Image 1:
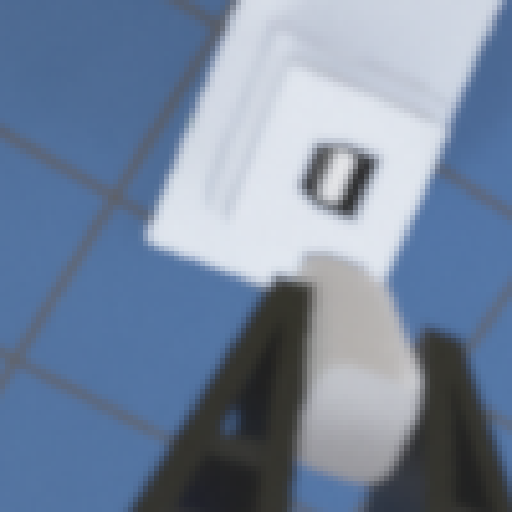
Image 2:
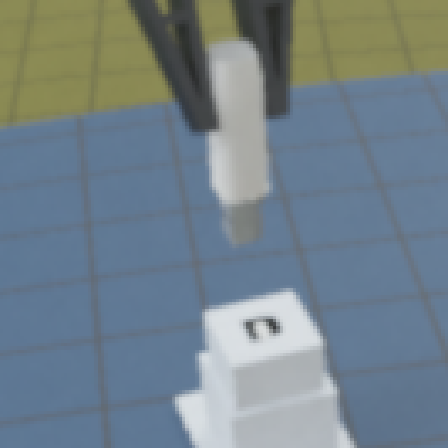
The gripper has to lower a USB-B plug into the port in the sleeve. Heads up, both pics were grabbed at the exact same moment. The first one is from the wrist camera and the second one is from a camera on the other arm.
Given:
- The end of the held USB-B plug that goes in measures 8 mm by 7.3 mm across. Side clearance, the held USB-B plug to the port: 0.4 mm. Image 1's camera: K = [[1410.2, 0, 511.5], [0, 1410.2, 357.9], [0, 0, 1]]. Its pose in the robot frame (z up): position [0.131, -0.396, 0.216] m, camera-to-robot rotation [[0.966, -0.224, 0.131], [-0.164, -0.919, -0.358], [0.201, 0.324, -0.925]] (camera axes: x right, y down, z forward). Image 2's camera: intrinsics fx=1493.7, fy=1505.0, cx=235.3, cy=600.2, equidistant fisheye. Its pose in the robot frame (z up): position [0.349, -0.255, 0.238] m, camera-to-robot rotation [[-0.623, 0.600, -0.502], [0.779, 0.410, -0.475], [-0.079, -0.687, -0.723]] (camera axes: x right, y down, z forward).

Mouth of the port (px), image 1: (337, 177)
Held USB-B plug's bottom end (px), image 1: (324, 283)
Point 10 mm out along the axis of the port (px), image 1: (344, 194)
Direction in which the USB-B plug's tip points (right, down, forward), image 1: [-0.18, -0.32, 0.93]
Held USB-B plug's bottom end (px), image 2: (243, 234)
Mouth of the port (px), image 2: (262, 327)
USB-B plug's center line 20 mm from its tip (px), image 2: (238, 157)
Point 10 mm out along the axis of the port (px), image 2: (259, 291)
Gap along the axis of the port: 19.9 mm
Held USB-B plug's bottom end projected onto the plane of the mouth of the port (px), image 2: (250, 306)
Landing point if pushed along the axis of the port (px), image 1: (312, 241)
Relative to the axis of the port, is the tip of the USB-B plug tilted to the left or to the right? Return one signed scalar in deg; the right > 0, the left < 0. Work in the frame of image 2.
-1
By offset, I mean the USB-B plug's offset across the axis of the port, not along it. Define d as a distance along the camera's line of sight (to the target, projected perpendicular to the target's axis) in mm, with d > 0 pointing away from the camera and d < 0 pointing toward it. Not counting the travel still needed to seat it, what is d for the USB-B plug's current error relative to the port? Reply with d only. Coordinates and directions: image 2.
8.7
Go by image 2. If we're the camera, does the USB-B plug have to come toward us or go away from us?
toward us
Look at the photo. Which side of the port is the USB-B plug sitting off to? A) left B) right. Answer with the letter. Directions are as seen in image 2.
A
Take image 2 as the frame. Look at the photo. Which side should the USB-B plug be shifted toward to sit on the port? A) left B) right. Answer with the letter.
B
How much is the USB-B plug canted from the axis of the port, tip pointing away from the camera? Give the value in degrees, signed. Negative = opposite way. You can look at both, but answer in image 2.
0
